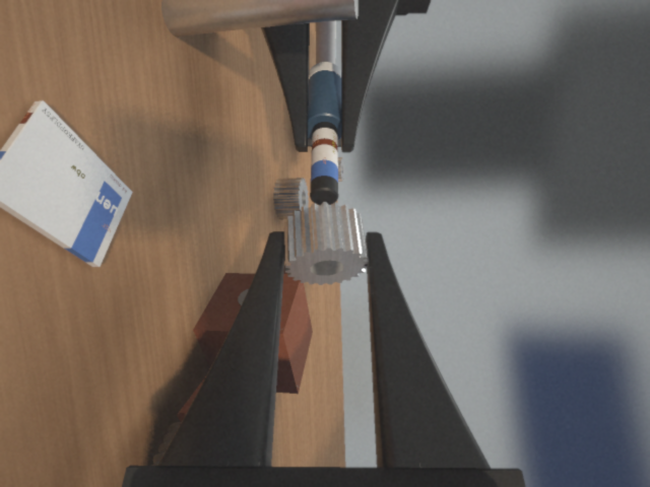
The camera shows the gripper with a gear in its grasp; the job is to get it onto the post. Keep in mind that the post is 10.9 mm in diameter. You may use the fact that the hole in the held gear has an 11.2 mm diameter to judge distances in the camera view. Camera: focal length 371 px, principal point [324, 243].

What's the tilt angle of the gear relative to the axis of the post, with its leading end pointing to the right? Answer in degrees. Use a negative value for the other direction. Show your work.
Leading end at [323, 225]
10 mm back along its center line: [325, 250]
If it were straight, that would be at [323, 250]
The difference has a component of 2.5 px to the right
At about 2.99 px/mm, that's 2.5 / 2.99 = 0.8 mm
Its rear end leans asin(0.8 / 10) = 5° that way, so its leading end points to the left
Answer: -5
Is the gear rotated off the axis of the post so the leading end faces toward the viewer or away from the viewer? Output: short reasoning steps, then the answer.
If it were straight, the gear would be seen about 55° from end-on
It's seen about 58° from end-on
Its rear end leans 58 - 55 = 3° away from the viewer, so its leading end points toward the viewer
Answer: Toward
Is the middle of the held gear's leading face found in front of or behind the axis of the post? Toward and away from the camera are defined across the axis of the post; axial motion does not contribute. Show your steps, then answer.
Leading end at [323, 225], post at [324, 198]
Gap along the axis ≈ 15.6 mm
Pushed straight on, it lands at [323, 190]
Its miss has a component of 7.6 px toward the viewer
Scale that way ≈ 1.7 px/mm
Offset = 7.6 / 1.7 = 4.5 mm
Answer: In front
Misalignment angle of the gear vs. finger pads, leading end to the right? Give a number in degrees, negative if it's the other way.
-5
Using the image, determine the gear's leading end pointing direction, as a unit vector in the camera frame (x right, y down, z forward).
[-0.08, -0.87, 0.49]
